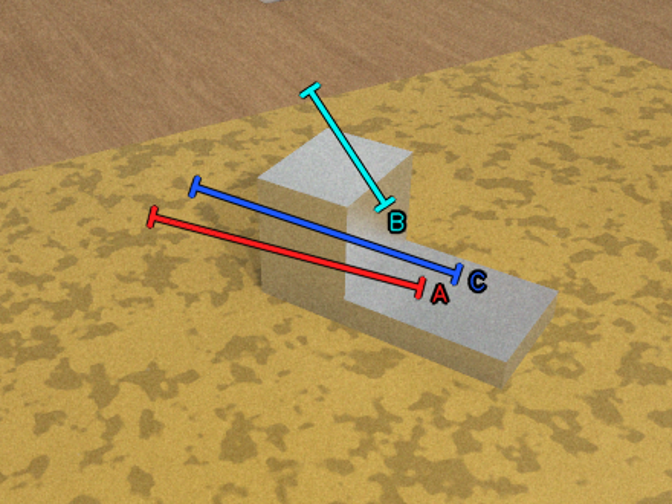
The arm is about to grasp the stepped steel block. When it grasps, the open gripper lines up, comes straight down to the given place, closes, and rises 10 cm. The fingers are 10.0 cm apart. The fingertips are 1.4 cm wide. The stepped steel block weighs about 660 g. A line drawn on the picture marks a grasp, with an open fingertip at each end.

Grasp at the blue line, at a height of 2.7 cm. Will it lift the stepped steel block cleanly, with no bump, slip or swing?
Yes
